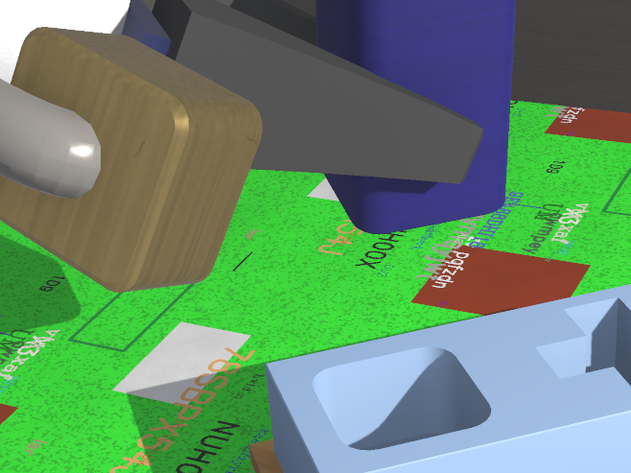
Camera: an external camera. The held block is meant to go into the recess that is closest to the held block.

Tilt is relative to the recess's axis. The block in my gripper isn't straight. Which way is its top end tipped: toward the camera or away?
Toward the camera.

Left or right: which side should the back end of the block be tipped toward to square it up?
Left

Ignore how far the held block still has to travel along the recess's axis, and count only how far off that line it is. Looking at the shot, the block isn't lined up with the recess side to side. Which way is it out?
Right

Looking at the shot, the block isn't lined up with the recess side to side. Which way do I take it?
Left
